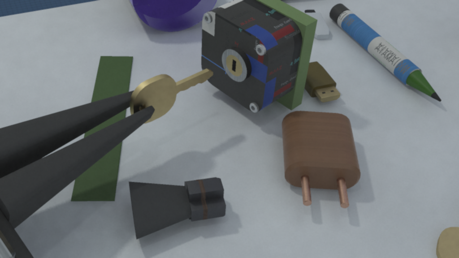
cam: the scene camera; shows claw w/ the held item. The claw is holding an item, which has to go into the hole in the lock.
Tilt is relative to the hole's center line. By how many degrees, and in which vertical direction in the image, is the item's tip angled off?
3.0° down
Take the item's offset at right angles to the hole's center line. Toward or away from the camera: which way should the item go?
Toward the camera
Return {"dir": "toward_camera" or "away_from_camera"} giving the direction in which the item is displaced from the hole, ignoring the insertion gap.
{"dir": "away_from_camera"}
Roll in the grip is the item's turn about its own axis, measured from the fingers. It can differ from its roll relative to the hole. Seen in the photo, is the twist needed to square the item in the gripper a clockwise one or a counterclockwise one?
It's a clockwise twist.
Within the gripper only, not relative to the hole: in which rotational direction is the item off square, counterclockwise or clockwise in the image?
Counterclockwise
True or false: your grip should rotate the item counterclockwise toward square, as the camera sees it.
False
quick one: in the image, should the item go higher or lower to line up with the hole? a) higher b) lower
b
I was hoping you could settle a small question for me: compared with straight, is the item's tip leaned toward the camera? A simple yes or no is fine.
Yes
